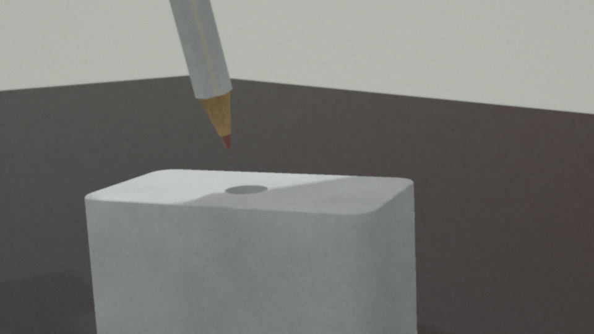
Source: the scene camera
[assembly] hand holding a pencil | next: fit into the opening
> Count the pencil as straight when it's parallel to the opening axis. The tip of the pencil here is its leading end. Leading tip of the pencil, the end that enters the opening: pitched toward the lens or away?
Away
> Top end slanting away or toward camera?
toward
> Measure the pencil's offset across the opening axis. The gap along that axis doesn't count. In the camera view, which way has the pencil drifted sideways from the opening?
To the left
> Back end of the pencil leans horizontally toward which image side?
Left
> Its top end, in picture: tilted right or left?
left
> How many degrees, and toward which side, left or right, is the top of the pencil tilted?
10.8 degrees, left
